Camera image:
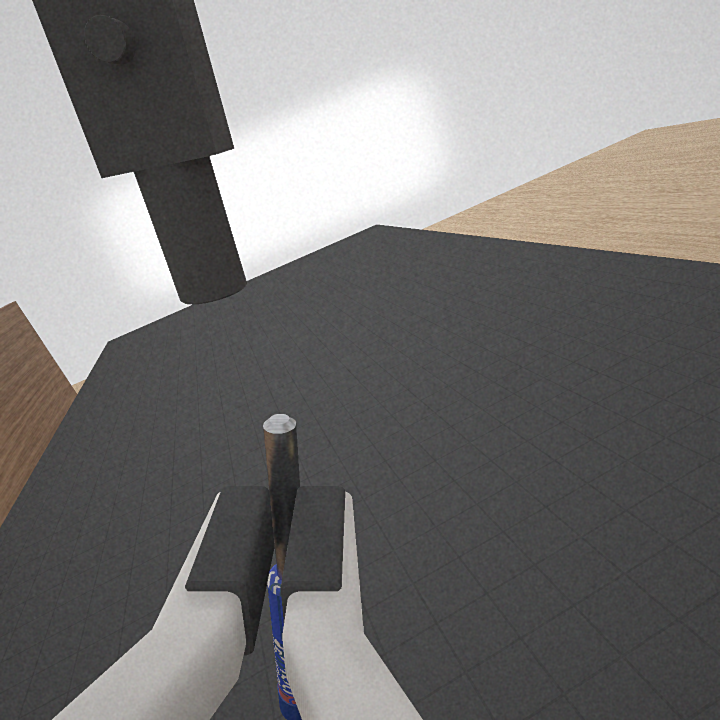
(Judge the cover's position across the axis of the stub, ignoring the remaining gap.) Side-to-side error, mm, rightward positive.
-8 mm
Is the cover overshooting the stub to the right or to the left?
left
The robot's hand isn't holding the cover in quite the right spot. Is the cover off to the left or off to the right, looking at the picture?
It's off to the left.
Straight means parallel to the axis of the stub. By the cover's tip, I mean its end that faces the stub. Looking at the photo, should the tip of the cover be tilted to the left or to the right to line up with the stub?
To the left.
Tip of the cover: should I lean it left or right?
Left.
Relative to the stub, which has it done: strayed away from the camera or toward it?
toward
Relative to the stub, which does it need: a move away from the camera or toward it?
away
